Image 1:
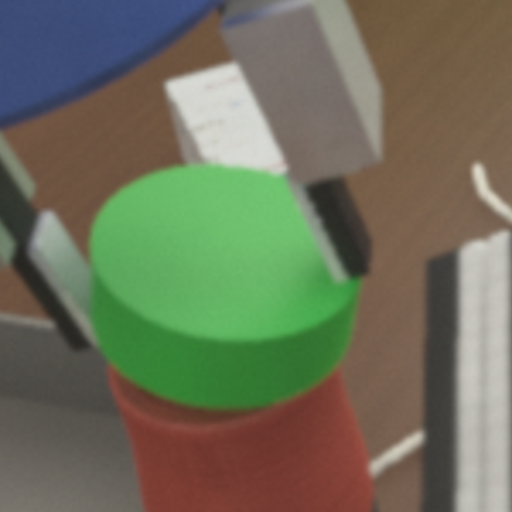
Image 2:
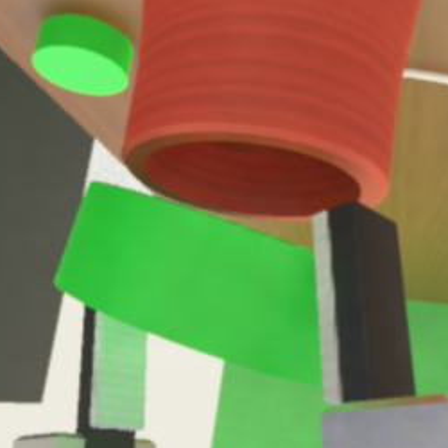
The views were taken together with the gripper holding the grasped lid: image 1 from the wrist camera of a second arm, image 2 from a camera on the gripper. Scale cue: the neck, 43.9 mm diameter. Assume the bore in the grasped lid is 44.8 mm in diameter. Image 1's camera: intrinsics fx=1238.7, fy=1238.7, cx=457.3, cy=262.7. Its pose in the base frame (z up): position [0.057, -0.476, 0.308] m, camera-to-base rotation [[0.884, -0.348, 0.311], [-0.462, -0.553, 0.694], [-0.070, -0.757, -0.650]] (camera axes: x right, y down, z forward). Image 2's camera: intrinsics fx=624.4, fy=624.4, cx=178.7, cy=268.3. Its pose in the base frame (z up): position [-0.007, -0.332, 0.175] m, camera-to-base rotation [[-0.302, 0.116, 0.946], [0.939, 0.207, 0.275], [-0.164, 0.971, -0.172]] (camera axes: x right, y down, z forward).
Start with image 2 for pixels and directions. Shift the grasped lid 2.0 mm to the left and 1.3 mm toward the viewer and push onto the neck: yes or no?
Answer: No. That move goes the wrong way. Swing the grasped lid's rear end 11° to the right and 11° toward the viewer, pivoting on its leading end. Shift the grasped lid 2.0 mm to the right and 1.3 mm toward the viewer. Then push it straight on.
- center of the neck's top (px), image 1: (220, 343)
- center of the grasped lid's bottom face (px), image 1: (223, 314)
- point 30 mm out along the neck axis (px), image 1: (187, 224)
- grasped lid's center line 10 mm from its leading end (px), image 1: (228, 274)
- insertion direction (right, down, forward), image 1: [0.07, 0.76, 0.65]
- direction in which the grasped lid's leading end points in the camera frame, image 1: [-0.19, 0.75, 0.63]
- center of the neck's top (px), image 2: (249, 184)
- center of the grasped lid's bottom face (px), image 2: (230, 231)
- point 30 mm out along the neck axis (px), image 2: (222, 364)
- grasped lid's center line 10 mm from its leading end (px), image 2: (210, 288)
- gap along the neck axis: 8.1 mm
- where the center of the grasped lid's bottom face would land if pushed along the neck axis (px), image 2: (237, 185)
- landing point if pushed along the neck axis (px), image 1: (231, 344)
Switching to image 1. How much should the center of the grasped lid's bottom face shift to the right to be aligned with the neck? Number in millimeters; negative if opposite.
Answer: -2.2
